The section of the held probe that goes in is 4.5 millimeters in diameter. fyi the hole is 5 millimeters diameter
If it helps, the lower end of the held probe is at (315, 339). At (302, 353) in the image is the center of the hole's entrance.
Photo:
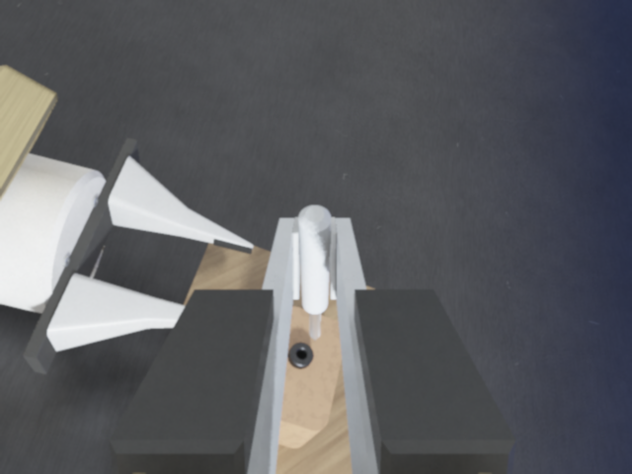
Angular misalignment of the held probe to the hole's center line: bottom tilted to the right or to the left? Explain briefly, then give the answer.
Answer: Bottom at (315, 339)
50 mm back along its center line: (314, 284)
If it were straight, that would be at (354, 288)
The difference has a component of 38.1 px to the left
At about 2.74 px/mm, that's 38.1 / 2.74 = 13.9 mm
Its top leans asin(13.9 / 50) = 16° that way, so its bottom points to the right
Answer: Right

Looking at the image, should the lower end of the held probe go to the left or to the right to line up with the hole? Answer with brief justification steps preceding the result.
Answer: Bottom at (315, 339), hole at (302, 353)
Gap along the axis ≈ 16.6 mm
Pushed straight in, it lands at (304, 353)
Its miss has a component of 2.8 px to the right
Scale that way ≈ 2.18 px/mm
Offset = 2.8 / 2.18 = 1.3 mm
Answer: Left

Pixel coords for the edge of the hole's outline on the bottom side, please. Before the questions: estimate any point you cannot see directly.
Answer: (301, 359)

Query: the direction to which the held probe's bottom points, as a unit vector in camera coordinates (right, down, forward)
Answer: [0.00, 0.54, 0.84]
